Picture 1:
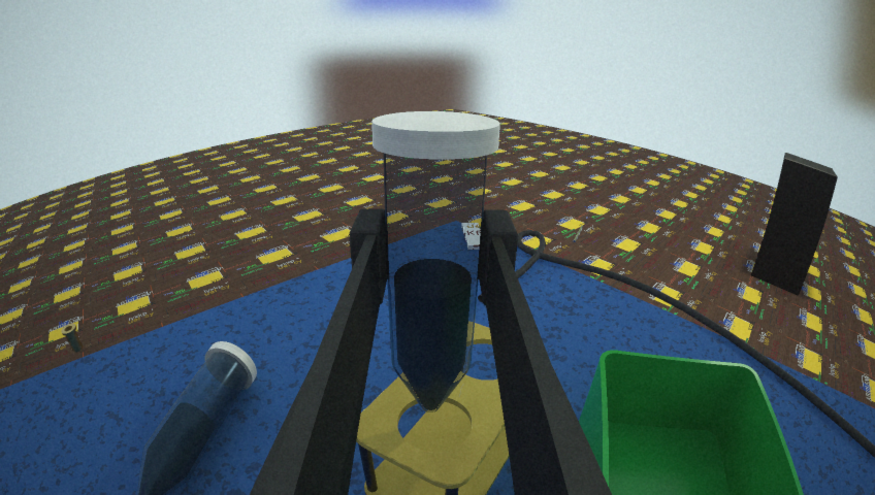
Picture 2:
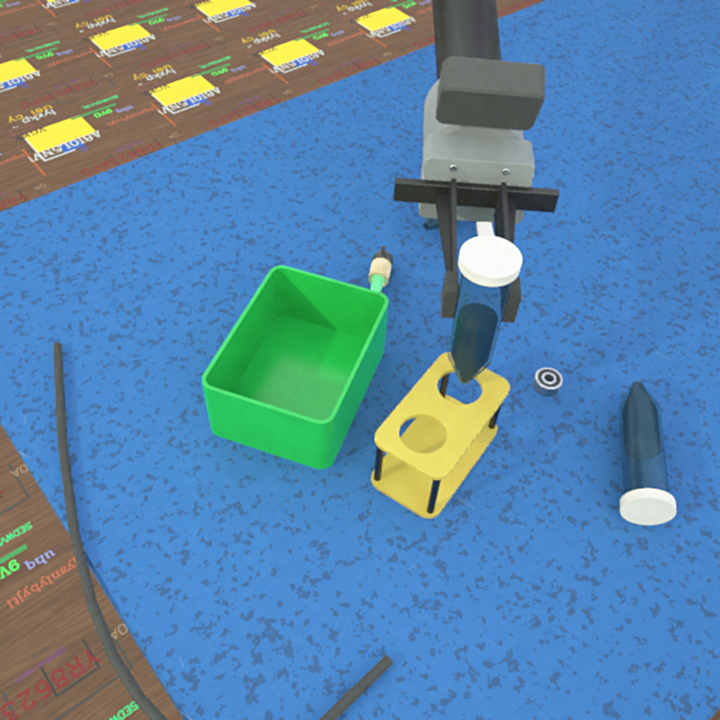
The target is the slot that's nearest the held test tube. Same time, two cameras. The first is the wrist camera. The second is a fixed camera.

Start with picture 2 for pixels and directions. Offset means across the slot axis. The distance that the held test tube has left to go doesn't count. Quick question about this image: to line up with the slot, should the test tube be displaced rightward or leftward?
It should be displaced leftward.
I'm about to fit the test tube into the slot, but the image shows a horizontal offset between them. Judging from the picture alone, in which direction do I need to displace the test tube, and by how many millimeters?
Left, 2.0 mm.
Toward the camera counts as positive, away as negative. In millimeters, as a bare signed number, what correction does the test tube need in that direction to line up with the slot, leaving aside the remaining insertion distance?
-1.0
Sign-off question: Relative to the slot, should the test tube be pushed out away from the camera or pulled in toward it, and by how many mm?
Out away from the camera, 1.0 mm
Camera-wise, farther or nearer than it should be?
Nearer
